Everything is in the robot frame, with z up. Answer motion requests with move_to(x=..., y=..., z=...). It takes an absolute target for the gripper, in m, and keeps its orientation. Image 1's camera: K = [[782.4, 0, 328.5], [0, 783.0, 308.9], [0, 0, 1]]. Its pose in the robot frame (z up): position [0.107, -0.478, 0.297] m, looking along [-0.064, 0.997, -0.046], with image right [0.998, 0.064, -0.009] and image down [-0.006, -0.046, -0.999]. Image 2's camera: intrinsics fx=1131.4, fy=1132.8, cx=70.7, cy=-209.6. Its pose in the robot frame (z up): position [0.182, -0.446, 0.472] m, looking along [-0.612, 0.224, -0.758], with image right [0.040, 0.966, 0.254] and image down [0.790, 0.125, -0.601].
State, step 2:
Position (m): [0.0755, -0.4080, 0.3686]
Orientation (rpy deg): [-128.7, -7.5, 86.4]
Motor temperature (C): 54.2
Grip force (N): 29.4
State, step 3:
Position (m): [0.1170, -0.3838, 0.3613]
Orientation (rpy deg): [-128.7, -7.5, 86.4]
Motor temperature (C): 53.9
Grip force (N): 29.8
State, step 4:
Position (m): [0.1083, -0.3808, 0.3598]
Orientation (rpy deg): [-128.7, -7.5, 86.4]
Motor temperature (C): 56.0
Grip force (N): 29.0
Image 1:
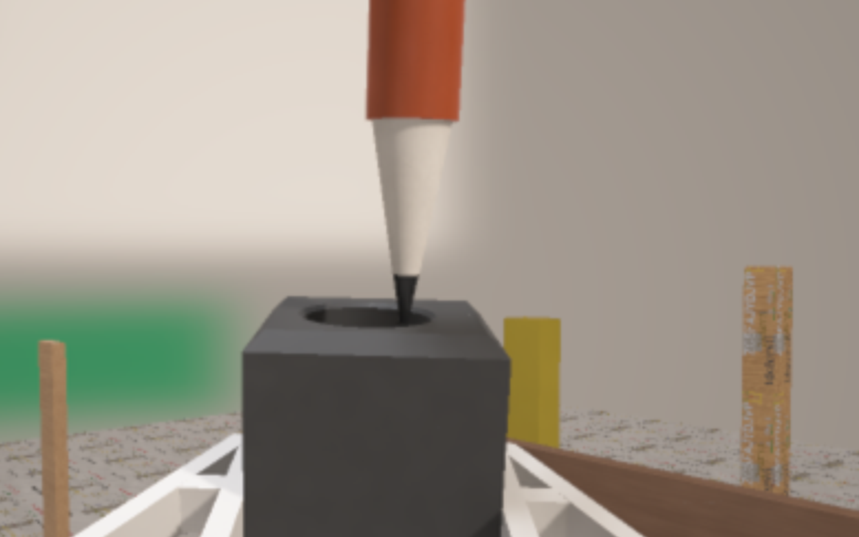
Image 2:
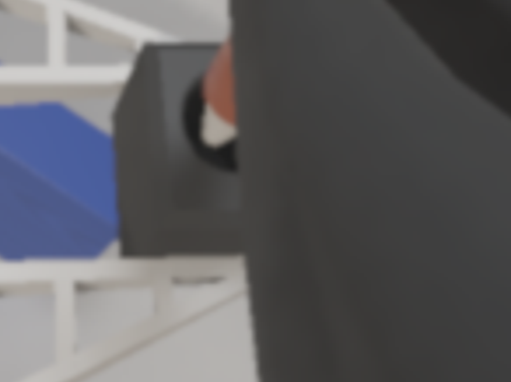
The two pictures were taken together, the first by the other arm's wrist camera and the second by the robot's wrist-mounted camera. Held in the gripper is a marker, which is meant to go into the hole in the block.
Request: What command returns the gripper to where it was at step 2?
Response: move_to(x=0.0755, y=-0.4080, z=0.3686)
